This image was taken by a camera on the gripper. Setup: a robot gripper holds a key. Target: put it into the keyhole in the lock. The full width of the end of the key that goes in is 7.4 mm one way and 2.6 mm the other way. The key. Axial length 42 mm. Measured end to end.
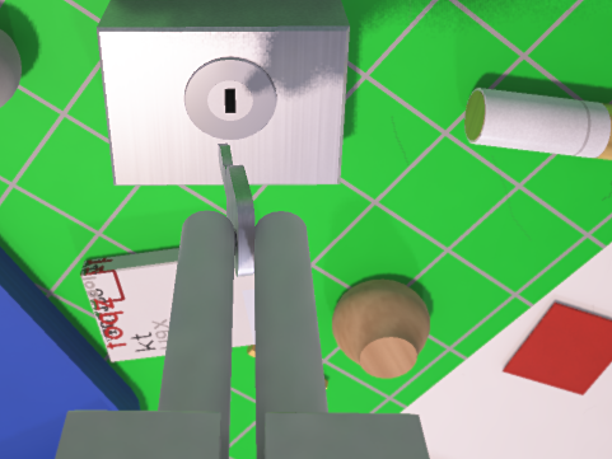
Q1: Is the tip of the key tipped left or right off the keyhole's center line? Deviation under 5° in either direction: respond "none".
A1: Left
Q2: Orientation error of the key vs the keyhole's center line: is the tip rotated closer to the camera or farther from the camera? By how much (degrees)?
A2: Farther, 1°
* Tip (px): (222, 147)
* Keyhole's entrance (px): (230, 100)
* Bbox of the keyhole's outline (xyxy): [224, 88, 235, 112]
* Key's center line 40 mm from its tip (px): (245, 242)
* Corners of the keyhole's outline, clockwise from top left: (224, 88), (235, 88), (235, 112), (225, 112)
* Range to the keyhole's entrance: 21.1 cm
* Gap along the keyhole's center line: 25 mm
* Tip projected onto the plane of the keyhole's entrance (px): (225, 102)
